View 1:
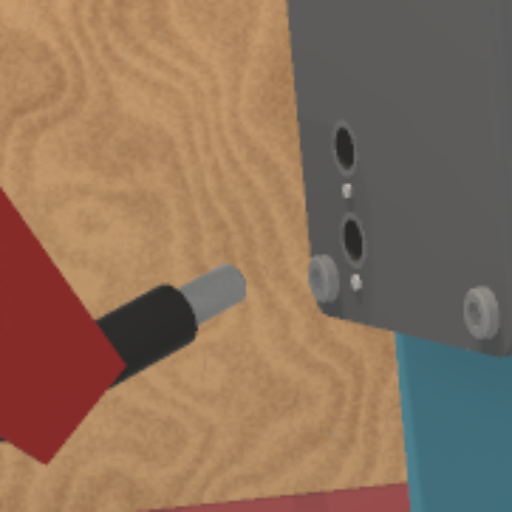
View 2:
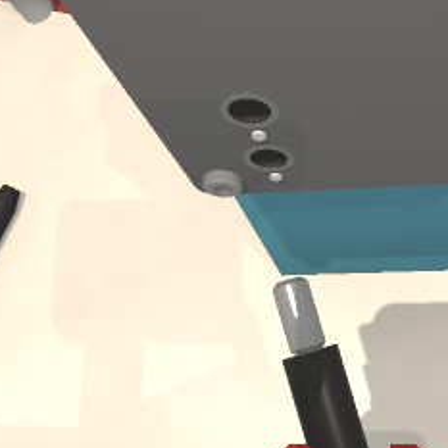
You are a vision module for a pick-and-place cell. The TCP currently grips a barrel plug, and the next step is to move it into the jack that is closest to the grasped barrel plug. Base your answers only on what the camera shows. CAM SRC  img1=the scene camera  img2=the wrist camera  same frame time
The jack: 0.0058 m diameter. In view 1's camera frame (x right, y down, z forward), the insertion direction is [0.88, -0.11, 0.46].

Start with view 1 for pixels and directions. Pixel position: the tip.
[236, 280]
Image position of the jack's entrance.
[353, 240]
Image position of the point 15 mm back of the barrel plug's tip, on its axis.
[151, 327]
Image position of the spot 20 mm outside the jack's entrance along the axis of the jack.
[217, 262]
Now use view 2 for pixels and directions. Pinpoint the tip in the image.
[288, 280]
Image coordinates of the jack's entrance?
[268, 158]
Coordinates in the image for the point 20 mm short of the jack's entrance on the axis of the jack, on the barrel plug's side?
[264, 283]
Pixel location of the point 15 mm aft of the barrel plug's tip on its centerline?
[317, 378]
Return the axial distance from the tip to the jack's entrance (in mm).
18.9 mm
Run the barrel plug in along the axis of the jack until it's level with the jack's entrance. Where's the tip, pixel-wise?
[291, 164]
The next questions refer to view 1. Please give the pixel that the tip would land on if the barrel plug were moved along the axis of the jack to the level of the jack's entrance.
[364, 259]
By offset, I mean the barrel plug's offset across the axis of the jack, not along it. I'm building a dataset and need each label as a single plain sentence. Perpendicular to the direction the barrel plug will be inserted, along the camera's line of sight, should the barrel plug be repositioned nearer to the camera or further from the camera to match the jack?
It should be repositioned further from the camera.
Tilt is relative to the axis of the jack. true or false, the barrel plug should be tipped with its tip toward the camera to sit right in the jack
true
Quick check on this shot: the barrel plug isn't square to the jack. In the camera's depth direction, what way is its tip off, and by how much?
Away from the camera, 14°
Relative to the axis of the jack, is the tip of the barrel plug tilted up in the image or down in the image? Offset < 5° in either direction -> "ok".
up
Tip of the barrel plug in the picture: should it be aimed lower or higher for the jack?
lower
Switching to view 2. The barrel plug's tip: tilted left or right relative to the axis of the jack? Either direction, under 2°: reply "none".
left
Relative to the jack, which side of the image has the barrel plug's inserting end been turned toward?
Left
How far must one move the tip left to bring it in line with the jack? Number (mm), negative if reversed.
3.4
